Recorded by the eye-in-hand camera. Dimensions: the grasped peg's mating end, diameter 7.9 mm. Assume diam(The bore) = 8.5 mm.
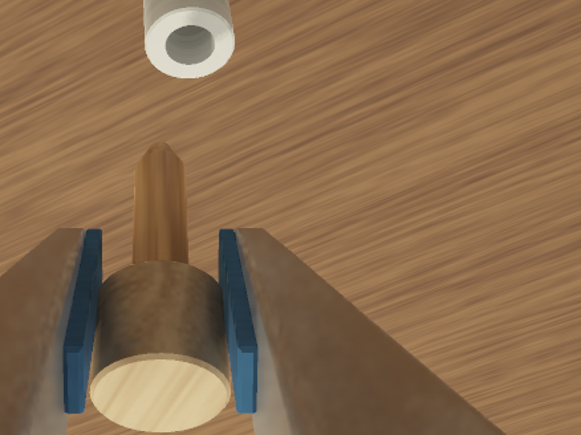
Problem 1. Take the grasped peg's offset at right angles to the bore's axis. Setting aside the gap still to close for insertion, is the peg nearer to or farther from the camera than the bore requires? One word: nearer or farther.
farther
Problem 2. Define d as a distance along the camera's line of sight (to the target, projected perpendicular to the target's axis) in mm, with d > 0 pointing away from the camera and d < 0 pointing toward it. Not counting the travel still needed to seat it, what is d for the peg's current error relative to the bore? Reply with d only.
7
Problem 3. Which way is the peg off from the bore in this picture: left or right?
left
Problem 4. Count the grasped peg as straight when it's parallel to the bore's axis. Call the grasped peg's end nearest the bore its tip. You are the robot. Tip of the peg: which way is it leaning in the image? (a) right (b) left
a
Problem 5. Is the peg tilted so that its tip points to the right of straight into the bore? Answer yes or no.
yes
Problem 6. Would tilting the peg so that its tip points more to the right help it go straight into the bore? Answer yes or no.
no
